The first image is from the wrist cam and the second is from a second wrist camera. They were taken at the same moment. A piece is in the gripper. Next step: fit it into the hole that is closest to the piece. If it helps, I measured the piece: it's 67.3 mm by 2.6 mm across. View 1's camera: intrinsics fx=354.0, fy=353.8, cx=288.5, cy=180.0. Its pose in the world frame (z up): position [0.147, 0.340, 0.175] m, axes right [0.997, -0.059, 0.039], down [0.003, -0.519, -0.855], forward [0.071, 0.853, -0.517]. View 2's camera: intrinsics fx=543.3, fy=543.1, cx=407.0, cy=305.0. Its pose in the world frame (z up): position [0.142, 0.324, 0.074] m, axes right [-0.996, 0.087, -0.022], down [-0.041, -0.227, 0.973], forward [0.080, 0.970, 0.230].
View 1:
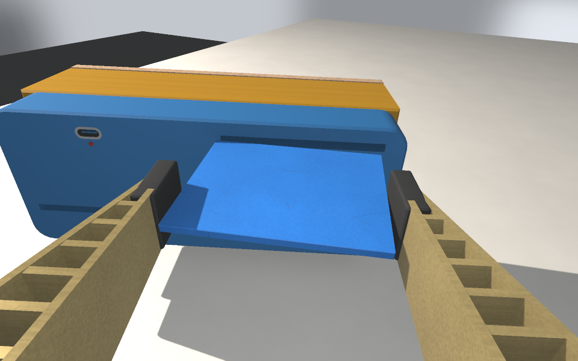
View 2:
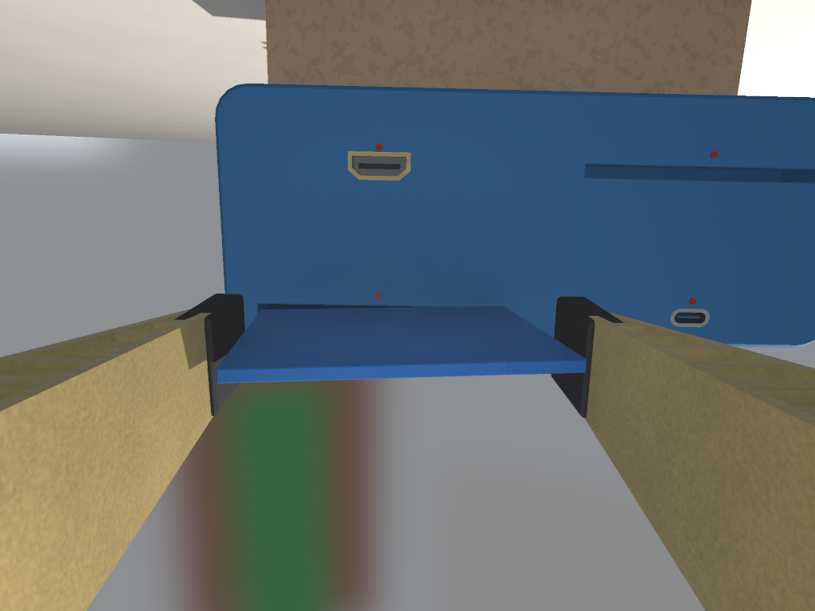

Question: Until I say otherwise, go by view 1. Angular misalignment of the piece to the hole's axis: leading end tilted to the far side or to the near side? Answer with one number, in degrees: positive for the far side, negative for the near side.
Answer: -3

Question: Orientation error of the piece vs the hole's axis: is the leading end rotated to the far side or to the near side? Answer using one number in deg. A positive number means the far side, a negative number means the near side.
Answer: -3

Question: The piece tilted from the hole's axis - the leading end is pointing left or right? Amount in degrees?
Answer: 6 degrees right

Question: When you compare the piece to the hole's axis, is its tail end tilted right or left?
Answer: left

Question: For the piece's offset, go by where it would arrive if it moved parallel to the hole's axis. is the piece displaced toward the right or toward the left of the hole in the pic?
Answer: toward the left

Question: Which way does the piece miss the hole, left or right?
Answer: left

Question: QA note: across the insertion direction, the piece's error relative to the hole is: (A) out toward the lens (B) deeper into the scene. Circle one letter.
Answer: B

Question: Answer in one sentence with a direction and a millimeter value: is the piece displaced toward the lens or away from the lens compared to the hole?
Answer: It is displaced 1 mm away from the lens.

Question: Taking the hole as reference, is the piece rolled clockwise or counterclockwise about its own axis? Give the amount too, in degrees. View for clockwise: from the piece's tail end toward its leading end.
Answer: 1 degree counterclockwise
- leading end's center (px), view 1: (296,150)
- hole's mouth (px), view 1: (302,144)
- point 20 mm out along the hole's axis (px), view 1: (302,167)
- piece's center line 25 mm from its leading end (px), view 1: (287,184)
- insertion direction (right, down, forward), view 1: [0.04, -0.52, 0.86]
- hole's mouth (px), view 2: (377,312)
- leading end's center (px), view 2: (385,312)
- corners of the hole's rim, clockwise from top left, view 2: (257,303), (497,308), (496,320), (257,315)
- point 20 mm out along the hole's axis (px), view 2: (374,331)
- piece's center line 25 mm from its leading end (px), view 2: (393,333)
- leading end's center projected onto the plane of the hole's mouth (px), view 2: (386,309)
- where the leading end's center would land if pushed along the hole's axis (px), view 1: (296,146)

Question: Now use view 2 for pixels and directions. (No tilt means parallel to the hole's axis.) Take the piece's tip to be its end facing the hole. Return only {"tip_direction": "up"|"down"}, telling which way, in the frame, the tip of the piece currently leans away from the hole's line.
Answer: {"tip_direction": "down"}
